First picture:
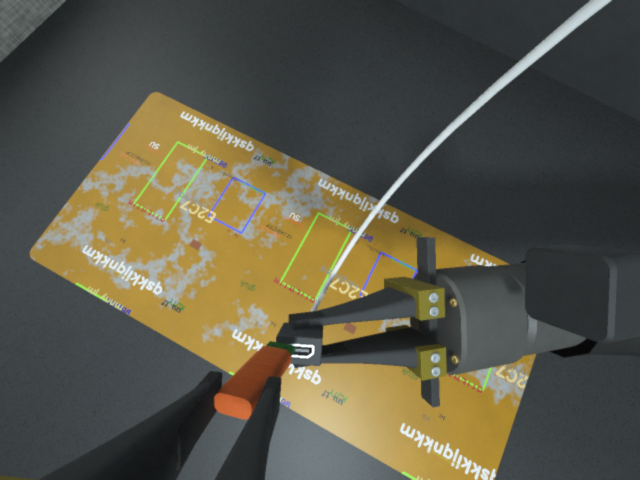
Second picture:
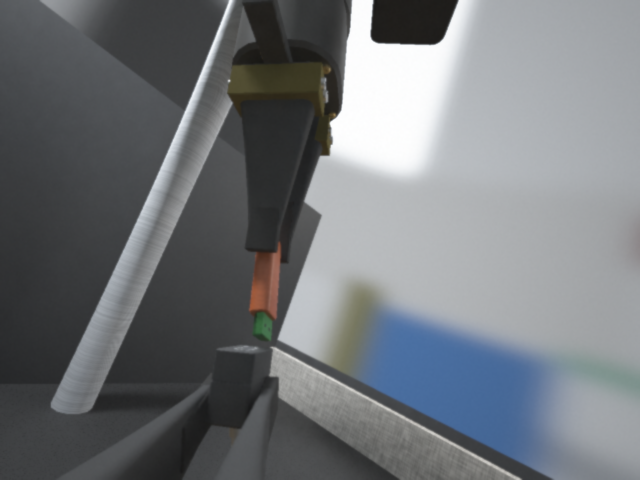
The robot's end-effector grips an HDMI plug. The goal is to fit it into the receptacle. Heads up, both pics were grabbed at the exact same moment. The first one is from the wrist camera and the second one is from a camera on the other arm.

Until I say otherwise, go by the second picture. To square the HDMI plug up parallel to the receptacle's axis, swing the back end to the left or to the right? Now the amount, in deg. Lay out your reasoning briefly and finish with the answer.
Tip at (261, 338)
30 mm back along its center line: (267, 271)
If it were straight, that would be at (270, 266)
The difference has a component of 2.4 px to the left
At about 2.24 px/mm, that's 2.4 / 2.24 = 1.1 mm
Its back end leans asin(1.1 / 30) = 2° that way, so its tip points to the right
Answer: Right, 2°

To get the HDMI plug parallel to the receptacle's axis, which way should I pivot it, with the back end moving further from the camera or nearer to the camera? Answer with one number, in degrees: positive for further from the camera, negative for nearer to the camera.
-15

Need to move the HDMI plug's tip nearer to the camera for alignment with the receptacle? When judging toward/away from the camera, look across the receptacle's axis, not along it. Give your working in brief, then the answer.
The second picture: tip at (261, 338), receptacle at (247, 348)
The first picture: tip at (282, 347), receptacle at (298, 350)
Let g be the gap along the axis, d the offset away from the second picture's camera, and s the offset to the right in the second picture
s ≈ 5.0 mm
In the second picture it looks 4.4 mm out along the axis: 1.0 g + 0.09 d = 4.4
In the first picture it looks -8.1 mm across the axis (right is positive): -0.87 d - 0.5 s = -8.1
Solving: g = 3.8 mm, d = 6.4 mm
Answer: Yes

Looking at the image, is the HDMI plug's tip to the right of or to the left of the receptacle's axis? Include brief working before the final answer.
Tip at (261, 338), receptacle at (247, 348)
Gap along the axis ≈ 3.9 mm
Pushed straight in, it lands at (259, 347)
Its miss has a component of 12.6 px to the right
Scale that way ≈ 2.54 px/mm
Offset = 12.6 / 2.54 = 5.0 mm
Answer: Right
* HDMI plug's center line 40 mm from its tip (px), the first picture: (242, 394)
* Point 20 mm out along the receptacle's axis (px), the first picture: (293, 367)
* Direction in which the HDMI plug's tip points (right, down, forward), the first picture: [0.27, -0.12, 0.96]
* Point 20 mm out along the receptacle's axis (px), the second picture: (254, 296)
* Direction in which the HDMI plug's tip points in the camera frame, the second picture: [0.00, 0.87, -0.50]
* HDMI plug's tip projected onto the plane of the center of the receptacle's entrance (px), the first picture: (284, 344)
